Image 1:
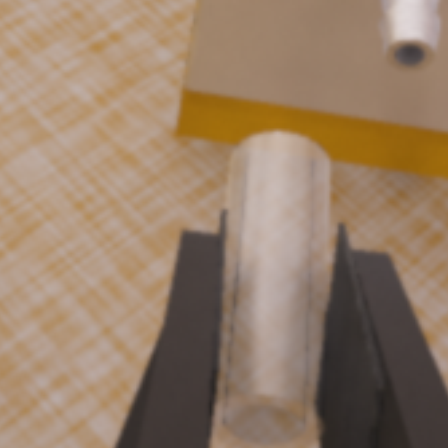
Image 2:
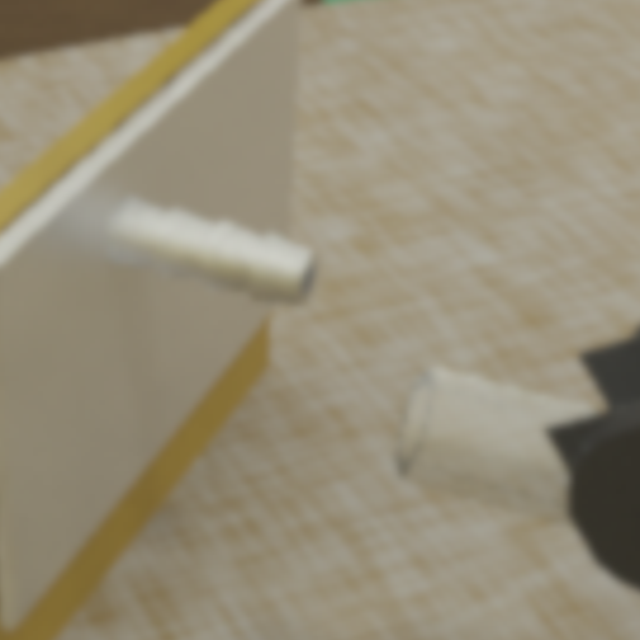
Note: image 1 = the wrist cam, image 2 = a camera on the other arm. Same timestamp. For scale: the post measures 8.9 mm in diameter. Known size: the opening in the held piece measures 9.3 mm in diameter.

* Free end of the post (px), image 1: [410, 55]
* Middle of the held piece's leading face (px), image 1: [280, 163]
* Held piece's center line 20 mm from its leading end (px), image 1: [272, 288]
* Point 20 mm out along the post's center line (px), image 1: [410, 163]
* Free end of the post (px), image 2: [308, 279]
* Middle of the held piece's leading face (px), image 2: [415, 423]
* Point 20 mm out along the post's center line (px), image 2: [460, 321]
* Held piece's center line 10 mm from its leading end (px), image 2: [498, 445]
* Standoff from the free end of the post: 21 mm
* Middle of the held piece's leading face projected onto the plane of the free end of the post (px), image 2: [251, 374]
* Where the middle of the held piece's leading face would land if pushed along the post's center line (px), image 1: [289, 52]
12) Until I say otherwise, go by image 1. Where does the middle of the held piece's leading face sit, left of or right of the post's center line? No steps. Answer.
Left
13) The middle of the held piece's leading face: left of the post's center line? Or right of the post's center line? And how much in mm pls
Left, 17 mm
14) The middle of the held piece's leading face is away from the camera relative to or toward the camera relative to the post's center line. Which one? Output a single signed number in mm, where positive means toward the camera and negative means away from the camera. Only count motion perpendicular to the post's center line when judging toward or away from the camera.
0
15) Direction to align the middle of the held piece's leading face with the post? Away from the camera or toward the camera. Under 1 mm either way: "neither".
neither
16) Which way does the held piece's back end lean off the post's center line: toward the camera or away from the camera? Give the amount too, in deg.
Toward, 1 deg
